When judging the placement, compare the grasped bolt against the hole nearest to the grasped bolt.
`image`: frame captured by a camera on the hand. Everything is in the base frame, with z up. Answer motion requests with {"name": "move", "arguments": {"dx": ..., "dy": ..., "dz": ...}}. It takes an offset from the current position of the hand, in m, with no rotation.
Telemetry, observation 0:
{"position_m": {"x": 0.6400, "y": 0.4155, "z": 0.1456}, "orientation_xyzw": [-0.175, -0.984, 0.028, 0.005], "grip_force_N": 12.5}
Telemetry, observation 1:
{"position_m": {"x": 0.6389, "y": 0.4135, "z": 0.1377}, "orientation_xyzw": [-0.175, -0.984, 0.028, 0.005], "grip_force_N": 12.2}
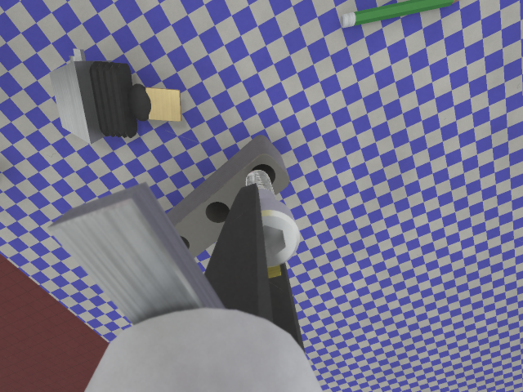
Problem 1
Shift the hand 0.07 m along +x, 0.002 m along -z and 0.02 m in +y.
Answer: {"name": "move", "arguments": {"dx": 0.0700, "dy": 0.0200, "dz": -0.0020}}
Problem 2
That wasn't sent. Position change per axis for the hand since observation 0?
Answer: {"x": -0.0011, "y": -0.0020, "z": -0.0079}
